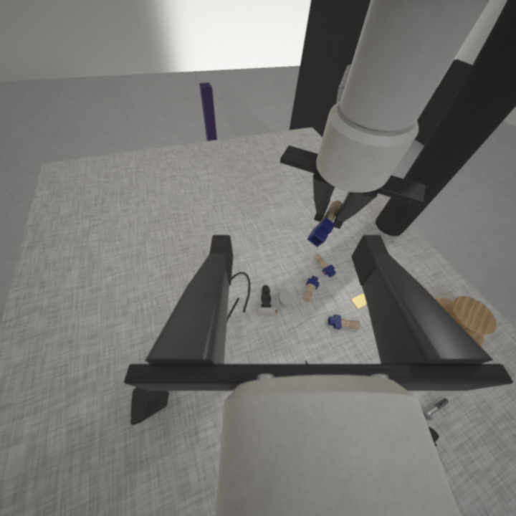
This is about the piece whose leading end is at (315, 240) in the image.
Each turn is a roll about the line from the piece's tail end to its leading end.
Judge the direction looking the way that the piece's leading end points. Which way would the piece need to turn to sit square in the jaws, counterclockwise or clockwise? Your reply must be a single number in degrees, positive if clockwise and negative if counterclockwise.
20
